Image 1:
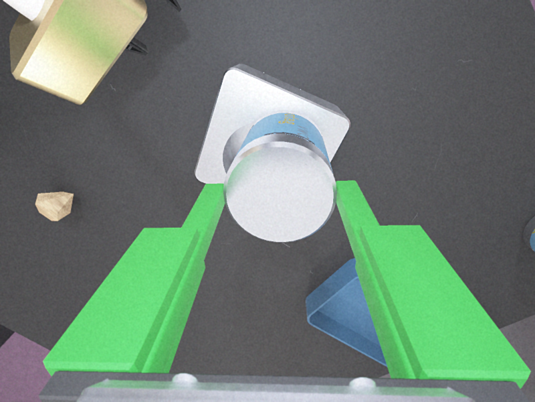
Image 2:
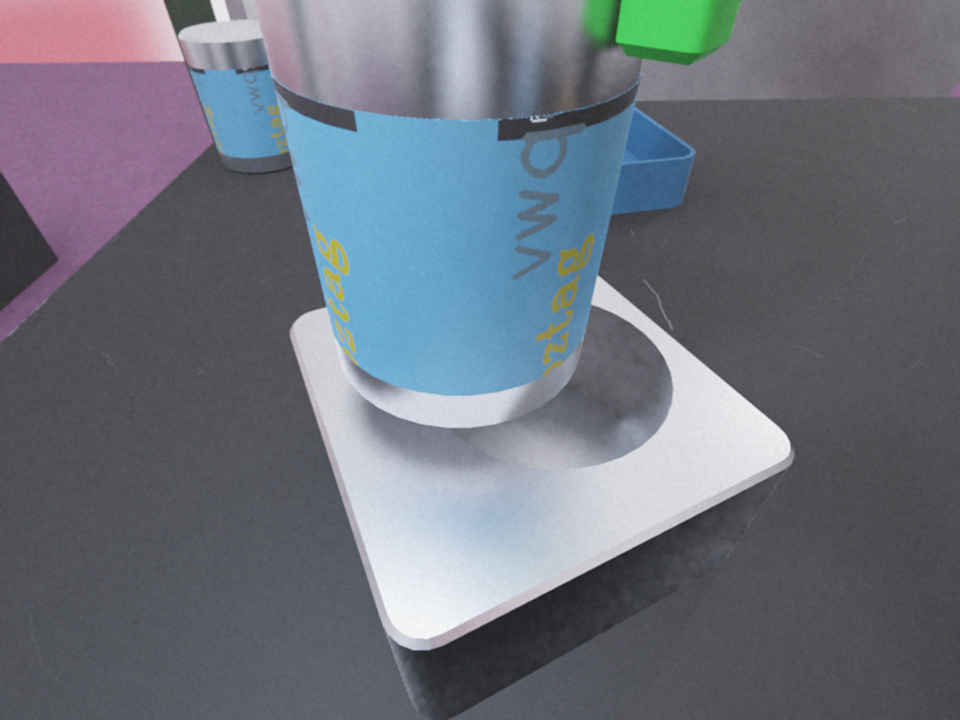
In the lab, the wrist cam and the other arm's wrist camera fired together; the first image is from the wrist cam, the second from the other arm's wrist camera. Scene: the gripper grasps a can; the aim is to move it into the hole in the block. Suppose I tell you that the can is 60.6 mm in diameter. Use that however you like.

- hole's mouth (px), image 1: (261, 161)
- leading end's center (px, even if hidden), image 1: (284, 149)
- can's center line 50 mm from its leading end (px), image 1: (281, 175)
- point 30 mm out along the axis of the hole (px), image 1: (258, 176)
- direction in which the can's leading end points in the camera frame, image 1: [0.09, -0.48, 0.87]
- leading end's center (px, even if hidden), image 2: (460, 339)
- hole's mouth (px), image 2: (546, 367)
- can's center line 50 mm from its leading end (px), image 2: (458, 139)
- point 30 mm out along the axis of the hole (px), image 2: (556, 269)
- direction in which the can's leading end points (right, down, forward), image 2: [-0.02, 0.72, 0.69]
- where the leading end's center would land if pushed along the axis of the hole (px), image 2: (461, 360)
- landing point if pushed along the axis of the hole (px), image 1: (284, 146)

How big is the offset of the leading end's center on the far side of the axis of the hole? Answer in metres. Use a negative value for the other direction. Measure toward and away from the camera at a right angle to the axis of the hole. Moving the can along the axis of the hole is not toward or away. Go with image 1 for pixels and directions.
-0.014

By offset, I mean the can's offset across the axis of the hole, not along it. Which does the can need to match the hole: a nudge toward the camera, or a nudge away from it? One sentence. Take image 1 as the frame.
It needs a nudge away from the camera.

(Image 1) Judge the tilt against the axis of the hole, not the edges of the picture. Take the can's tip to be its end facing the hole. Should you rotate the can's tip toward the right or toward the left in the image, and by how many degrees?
Toward the left, 2°

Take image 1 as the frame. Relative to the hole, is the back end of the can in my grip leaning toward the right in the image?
No

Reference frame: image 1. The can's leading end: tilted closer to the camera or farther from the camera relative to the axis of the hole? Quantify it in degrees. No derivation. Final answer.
0 degrees

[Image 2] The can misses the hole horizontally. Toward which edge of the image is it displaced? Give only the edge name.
left

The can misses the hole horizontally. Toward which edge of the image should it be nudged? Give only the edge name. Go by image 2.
right
